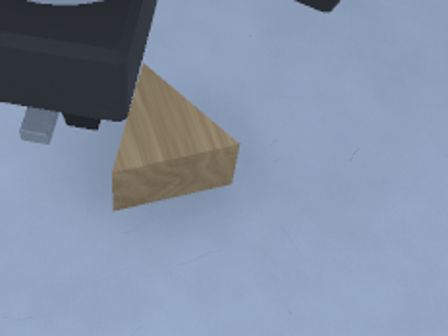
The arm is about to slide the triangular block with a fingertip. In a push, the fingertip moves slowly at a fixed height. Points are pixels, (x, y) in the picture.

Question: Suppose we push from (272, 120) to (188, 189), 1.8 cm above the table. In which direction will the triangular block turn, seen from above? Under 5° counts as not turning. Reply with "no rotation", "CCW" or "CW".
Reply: CW
